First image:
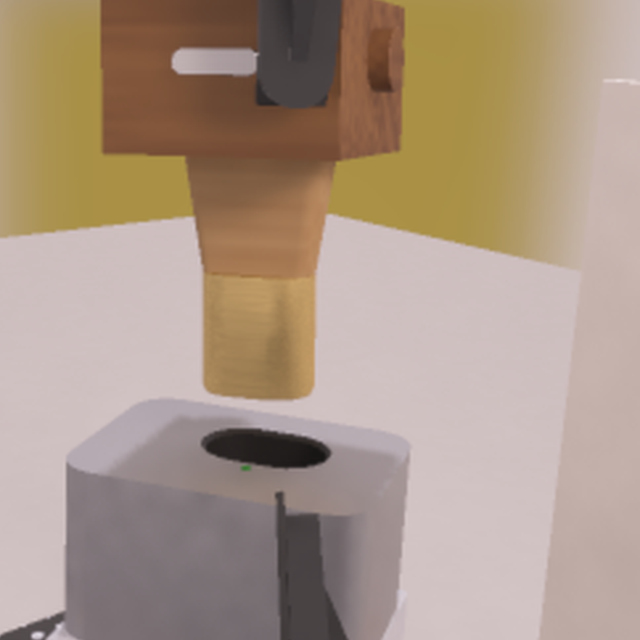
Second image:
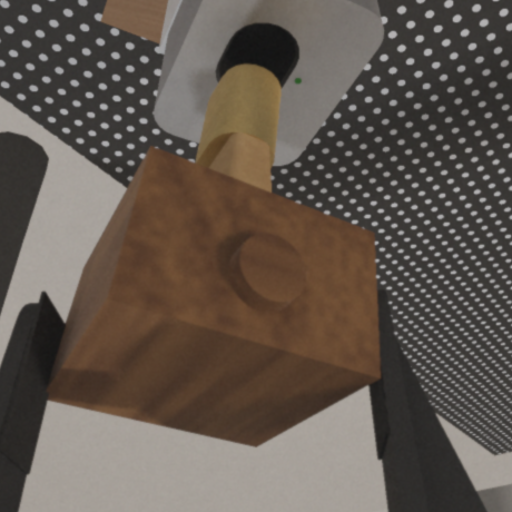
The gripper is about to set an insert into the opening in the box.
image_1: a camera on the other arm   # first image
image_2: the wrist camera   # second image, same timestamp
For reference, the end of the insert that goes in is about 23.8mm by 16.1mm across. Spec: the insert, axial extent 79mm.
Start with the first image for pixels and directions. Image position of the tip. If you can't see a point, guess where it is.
(258, 390)

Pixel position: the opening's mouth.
(265, 447)

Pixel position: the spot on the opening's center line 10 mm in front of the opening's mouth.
(268, 402)

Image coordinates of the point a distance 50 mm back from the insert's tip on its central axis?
(260, 149)

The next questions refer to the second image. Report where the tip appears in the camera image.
(244, 96)

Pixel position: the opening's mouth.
(257, 64)

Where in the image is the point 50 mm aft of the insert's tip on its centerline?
(219, 253)

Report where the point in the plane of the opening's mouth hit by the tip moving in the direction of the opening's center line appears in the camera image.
(245, 69)

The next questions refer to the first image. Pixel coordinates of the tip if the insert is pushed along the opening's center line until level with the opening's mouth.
(255, 441)

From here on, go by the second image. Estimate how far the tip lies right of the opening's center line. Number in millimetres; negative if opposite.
-3.3

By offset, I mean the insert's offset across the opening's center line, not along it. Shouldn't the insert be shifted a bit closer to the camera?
Yes

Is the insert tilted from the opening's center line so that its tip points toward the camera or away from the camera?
Toward

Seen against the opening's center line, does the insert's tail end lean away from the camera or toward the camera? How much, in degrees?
Away, 2°

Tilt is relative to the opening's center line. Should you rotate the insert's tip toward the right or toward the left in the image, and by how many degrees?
Toward the left, 5°

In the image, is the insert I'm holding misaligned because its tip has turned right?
Yes

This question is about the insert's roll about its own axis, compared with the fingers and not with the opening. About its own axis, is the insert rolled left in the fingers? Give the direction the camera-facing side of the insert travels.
No

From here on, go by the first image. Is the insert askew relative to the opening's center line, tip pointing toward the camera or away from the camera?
Toward

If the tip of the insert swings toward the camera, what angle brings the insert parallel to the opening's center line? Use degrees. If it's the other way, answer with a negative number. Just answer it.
-5

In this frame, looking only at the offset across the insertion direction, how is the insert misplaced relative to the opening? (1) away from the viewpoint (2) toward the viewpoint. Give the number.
1
